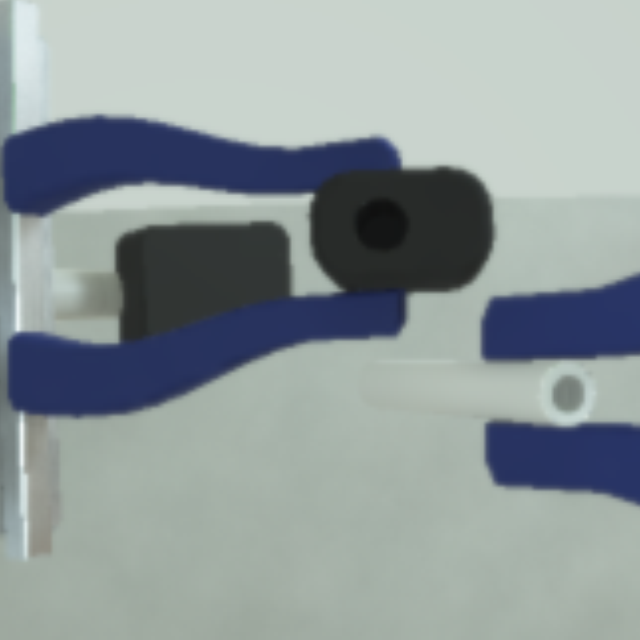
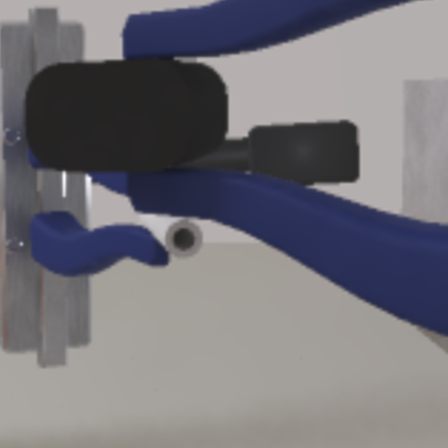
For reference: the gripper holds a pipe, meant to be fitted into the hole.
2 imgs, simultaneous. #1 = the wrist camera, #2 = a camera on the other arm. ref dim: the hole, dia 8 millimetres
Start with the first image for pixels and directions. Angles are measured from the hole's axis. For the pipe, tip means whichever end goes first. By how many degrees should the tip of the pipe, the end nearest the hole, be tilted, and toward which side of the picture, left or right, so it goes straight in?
24.1° to the right

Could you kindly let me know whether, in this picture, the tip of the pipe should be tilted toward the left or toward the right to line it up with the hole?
The tip should be tilted toward the right.

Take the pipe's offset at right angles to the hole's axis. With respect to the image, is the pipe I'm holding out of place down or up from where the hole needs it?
down

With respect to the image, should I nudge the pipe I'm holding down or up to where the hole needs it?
up

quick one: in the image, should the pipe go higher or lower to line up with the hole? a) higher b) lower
a
